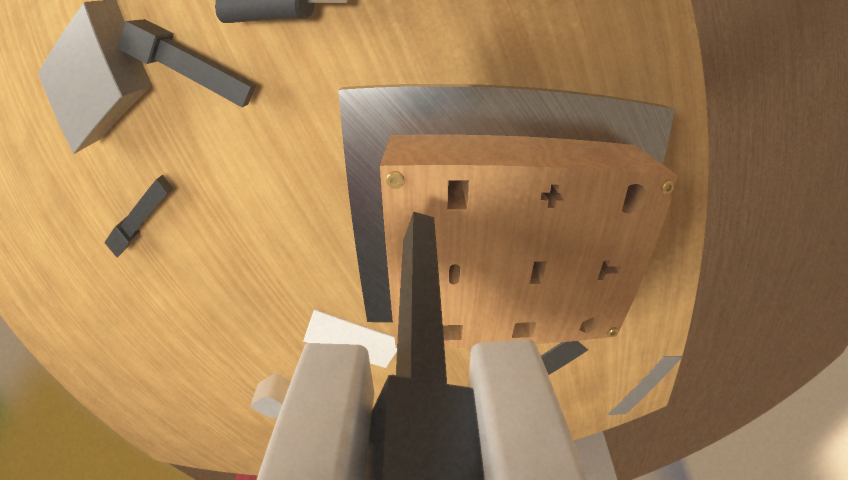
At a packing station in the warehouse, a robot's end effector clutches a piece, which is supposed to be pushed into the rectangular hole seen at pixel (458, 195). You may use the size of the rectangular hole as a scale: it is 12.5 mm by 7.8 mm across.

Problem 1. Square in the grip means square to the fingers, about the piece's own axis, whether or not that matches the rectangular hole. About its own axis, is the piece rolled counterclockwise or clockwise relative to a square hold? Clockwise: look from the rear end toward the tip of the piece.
Clockwise
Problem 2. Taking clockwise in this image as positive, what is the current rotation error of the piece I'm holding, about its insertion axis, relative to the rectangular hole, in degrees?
+19°
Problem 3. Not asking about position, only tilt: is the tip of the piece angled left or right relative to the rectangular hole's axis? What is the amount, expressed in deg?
Left, 1°
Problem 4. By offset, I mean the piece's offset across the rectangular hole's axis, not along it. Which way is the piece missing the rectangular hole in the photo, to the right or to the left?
It's missing it to the left.
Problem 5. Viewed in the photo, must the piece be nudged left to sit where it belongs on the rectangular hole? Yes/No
No
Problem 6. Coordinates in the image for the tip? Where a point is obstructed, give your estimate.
(418, 229)
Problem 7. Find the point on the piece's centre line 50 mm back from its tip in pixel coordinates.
(419, 345)
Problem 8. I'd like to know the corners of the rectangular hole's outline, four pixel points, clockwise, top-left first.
(448, 180), (468, 180), (467, 209), (447, 209)
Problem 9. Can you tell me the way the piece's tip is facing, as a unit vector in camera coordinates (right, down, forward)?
[-0.02, -0.53, 0.85]
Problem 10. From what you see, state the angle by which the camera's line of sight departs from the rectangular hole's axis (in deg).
26°
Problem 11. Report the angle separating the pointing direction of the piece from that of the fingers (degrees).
9°
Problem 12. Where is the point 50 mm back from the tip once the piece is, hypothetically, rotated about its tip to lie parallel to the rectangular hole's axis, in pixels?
(414, 345)
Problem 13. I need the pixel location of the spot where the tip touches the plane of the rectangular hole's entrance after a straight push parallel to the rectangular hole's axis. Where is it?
(419, 200)
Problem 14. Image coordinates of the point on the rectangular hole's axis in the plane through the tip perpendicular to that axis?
(463, 223)
